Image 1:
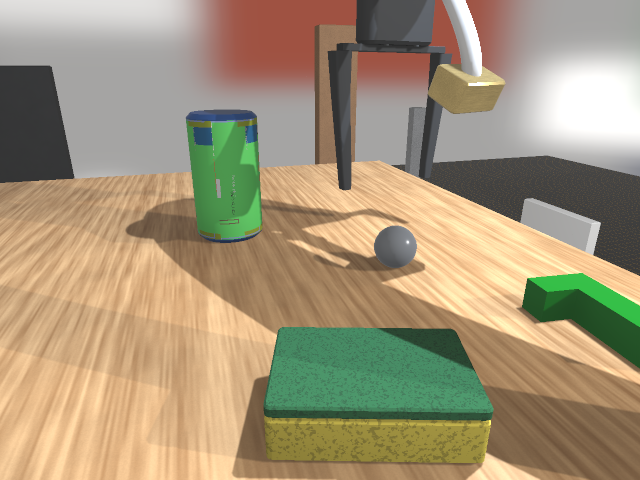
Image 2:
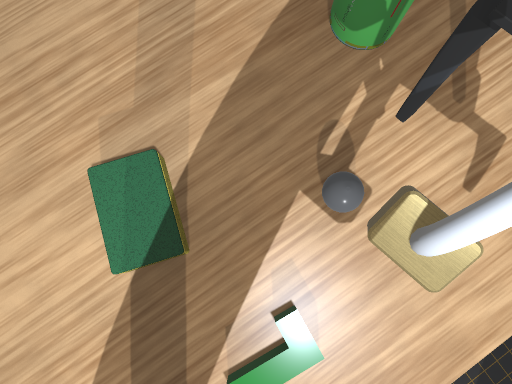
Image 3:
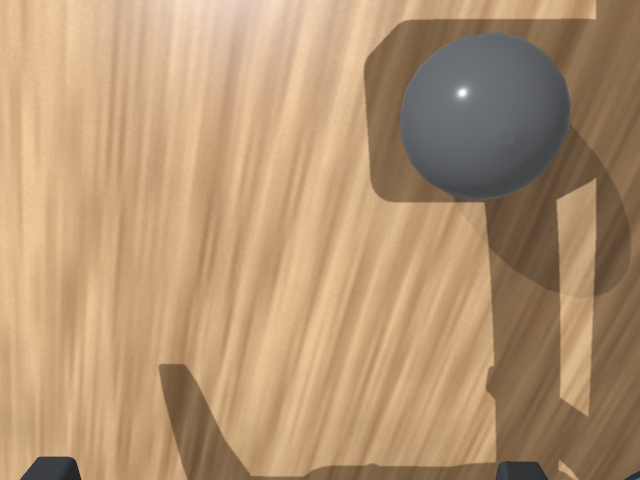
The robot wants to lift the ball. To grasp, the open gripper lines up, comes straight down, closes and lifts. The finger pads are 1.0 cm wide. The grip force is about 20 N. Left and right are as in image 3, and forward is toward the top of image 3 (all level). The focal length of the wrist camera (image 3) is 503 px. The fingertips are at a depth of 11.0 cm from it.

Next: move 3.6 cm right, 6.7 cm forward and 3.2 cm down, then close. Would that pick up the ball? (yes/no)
yes

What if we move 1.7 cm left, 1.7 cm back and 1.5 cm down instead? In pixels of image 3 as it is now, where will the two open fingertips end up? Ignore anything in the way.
[56, 472] and [403, 476]
